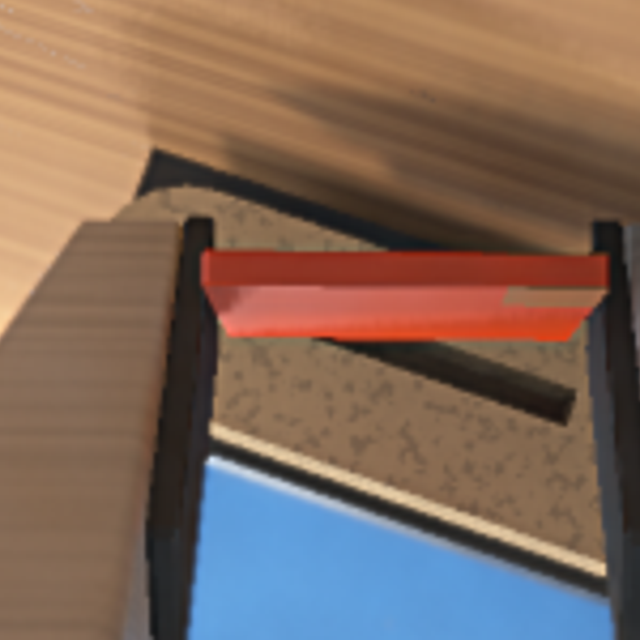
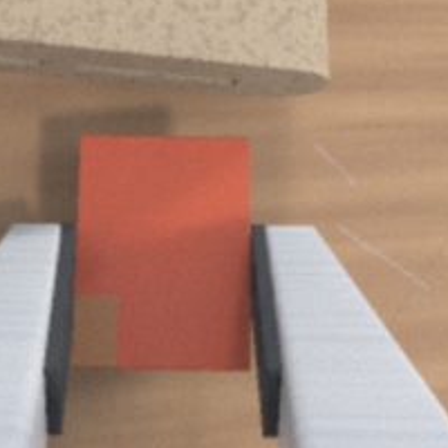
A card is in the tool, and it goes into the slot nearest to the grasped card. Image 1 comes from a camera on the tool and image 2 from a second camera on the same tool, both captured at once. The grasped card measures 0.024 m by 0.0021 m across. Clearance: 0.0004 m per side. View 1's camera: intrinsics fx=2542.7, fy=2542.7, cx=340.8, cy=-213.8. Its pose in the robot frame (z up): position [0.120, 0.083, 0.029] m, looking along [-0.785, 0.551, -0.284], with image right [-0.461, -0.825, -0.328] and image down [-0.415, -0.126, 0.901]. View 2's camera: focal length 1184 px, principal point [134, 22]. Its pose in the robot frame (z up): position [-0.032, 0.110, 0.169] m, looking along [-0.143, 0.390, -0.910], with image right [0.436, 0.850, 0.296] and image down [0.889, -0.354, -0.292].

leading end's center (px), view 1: [397, 324]
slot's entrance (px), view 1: [413, 353]
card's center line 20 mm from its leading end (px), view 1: [402, 292]
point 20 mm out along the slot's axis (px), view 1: [417, 325]
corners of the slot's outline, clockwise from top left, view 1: [263, 280], [578, 390], [566, 427], [251, 316]
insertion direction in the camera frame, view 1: [0.02, 0.31, 0.95]
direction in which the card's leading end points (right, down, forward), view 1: [0.01, 0.30, 0.95]
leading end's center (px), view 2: [165, 137]
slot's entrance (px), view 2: [157, 74]
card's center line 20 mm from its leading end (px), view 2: [162, 279]
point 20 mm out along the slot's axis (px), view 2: [155, 213]
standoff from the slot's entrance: 9.0 mm
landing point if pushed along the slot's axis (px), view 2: [165, 77]
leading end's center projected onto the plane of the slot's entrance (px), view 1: [397, 336]

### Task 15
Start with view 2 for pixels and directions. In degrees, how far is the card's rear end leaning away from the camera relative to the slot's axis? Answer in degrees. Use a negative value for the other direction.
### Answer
0

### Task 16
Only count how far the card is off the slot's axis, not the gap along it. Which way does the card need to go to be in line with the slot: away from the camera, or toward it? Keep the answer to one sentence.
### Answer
It needs to go toward the camera.

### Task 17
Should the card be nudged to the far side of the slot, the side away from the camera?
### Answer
No

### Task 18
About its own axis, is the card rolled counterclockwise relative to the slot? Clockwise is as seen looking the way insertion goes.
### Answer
yes
